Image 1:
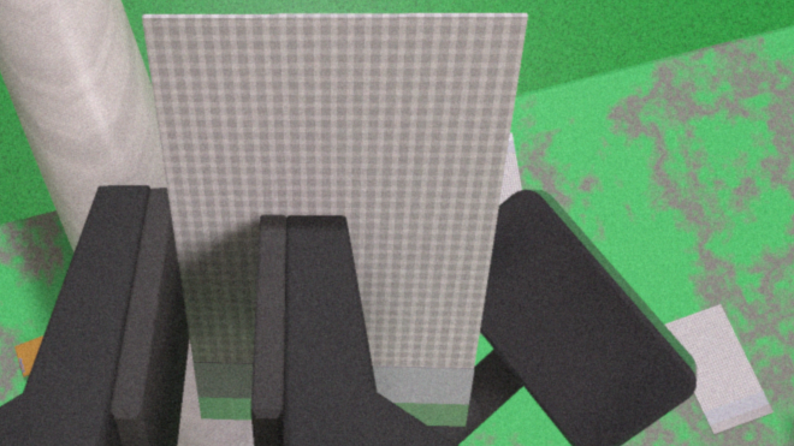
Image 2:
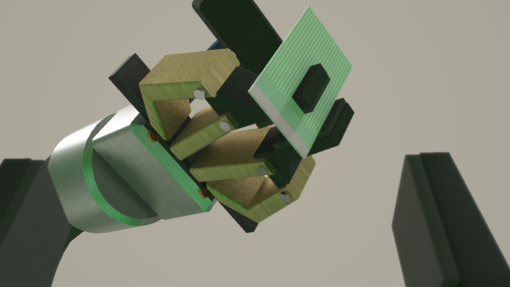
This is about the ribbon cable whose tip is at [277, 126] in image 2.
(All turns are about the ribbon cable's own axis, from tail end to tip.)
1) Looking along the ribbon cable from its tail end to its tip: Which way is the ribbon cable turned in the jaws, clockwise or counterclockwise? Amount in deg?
Clockwise, 2°
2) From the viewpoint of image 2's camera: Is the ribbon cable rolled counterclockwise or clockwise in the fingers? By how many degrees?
Counterclockwise, 2°
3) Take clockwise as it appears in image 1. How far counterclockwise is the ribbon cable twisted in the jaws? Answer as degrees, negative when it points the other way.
-2
